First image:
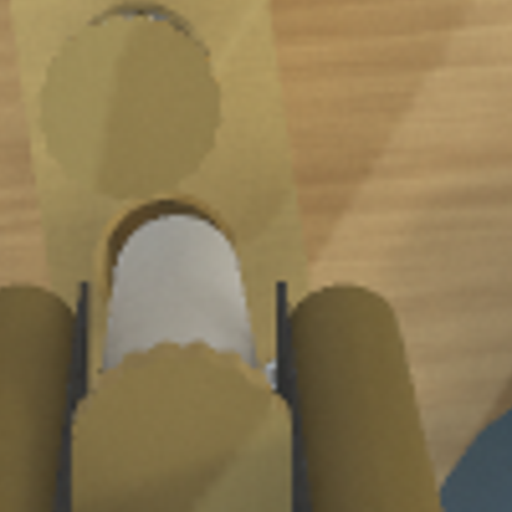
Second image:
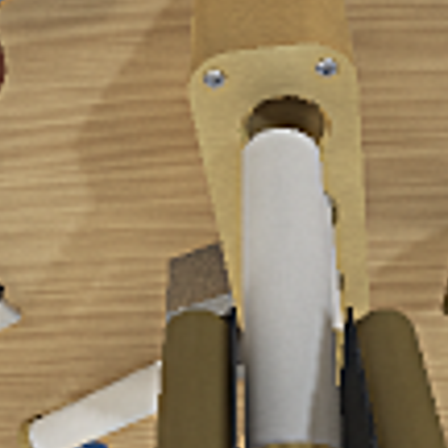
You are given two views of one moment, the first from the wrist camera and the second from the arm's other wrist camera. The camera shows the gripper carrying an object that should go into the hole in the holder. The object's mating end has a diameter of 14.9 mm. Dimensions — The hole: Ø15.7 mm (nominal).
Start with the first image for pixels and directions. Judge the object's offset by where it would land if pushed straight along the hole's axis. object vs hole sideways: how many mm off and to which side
1 mm, right

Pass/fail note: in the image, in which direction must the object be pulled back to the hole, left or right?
Left
